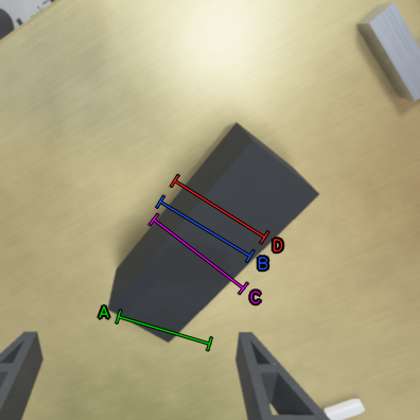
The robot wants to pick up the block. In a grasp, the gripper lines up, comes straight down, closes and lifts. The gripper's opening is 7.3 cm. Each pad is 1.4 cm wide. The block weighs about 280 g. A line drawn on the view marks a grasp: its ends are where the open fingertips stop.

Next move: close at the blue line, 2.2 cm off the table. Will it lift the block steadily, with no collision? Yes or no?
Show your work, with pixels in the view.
Open fingertips: (160, 201) and (250, 256)
Way in: clear.
The fingers overlap it by 2.4 cm from their tips.
Width at the pads: 5.0 cm
Once gripped, the pads press on it head-on.
Weight: about 280 g
Center of mass: (200, 237), 0.6 cm horizontally from the middle of where it's gripped
The pads can hold that.
Answer: Yes
